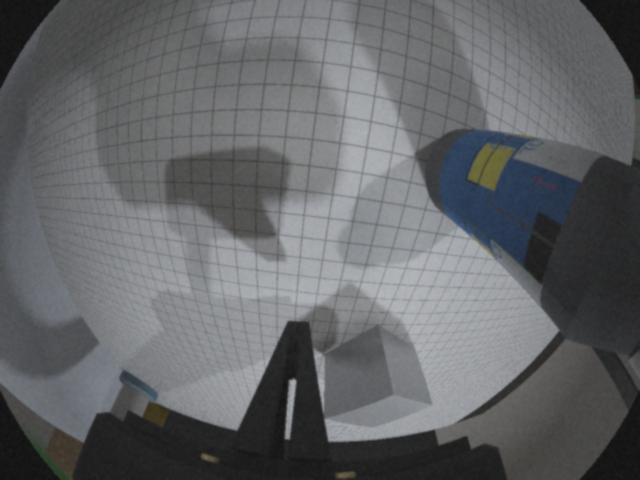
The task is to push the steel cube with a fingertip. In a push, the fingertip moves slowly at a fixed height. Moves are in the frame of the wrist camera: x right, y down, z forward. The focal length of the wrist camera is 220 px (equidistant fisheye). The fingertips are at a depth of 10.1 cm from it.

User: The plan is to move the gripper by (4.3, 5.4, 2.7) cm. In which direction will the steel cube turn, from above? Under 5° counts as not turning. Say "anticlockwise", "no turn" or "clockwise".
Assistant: no turn

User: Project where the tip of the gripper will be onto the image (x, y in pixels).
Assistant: (368, 378)

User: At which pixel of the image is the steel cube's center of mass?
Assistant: (376, 382)

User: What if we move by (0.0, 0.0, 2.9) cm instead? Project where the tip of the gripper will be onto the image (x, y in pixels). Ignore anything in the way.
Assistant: (303, 306)

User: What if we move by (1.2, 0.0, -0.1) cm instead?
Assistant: (324, 325)
